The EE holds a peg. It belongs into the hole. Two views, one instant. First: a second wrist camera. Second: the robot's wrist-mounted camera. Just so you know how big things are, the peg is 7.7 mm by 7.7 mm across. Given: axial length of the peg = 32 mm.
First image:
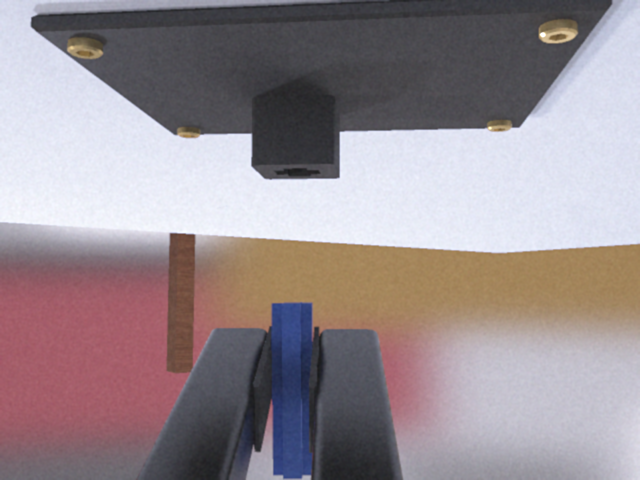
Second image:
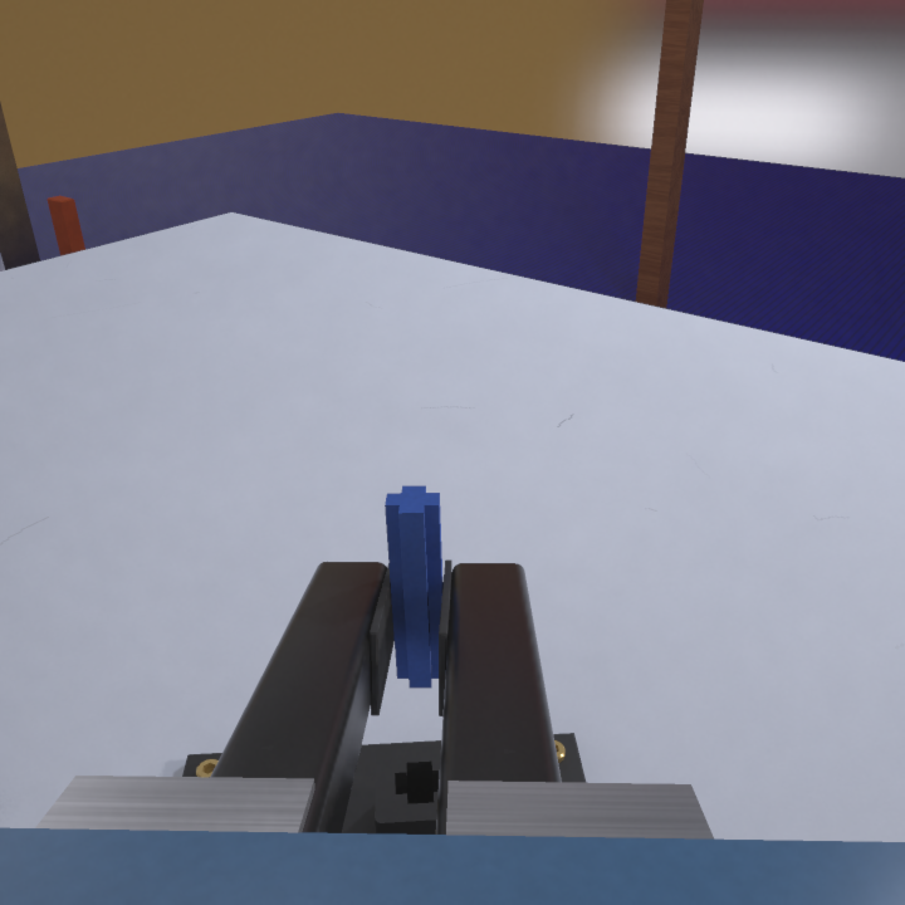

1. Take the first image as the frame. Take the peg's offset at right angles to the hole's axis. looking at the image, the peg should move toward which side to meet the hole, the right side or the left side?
the right side
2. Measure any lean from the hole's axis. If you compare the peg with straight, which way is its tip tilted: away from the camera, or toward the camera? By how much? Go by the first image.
Toward the camera, 2 degrees
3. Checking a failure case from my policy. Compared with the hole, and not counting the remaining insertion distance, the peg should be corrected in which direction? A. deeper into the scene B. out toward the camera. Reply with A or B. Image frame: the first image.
B
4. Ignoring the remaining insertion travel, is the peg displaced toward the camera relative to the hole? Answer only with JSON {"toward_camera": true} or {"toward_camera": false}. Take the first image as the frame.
{"toward_camera": false}
